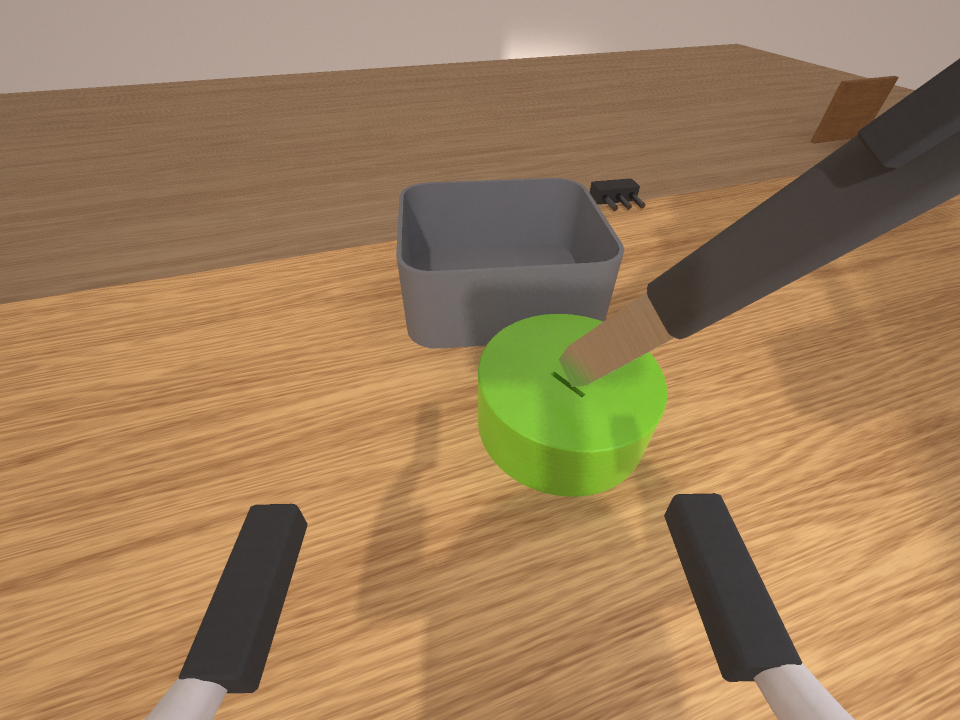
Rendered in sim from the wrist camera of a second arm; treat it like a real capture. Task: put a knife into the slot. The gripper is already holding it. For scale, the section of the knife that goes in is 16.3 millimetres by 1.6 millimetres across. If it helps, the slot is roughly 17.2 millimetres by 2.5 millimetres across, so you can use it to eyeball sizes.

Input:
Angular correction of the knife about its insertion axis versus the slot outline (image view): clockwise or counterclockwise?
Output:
counterclockwise
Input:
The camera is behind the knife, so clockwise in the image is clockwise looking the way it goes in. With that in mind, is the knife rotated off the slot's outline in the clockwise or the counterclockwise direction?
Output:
It's rotated off in the clockwise direction.
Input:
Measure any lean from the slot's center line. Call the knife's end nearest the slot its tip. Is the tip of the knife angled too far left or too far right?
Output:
Too far left
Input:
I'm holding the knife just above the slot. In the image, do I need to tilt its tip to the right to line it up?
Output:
Yes
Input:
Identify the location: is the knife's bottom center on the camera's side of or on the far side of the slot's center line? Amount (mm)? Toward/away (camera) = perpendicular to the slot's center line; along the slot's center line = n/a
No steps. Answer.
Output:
camera's side, 4 mm
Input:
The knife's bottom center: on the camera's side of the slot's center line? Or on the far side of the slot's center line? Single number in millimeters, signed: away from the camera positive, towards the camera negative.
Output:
-4
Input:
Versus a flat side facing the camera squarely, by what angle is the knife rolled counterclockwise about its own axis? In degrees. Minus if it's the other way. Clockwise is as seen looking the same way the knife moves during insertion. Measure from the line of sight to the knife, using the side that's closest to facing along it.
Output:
-10
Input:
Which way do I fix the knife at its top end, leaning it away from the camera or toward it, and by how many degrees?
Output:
Away from the camera, 11°
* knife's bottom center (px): (565,373)
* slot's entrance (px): (567,384)
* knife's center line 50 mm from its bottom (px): (663,312)
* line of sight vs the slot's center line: 43°
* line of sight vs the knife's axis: 43°
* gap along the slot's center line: 10 mm
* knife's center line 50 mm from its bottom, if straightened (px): (589,263)
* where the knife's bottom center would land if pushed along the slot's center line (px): (562,389)
